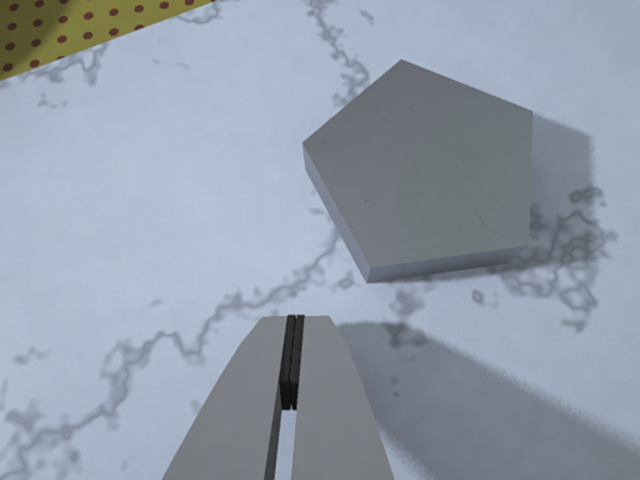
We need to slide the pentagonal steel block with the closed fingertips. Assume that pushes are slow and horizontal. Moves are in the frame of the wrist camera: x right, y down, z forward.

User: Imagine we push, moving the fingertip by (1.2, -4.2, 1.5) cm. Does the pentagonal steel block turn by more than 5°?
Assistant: Yes
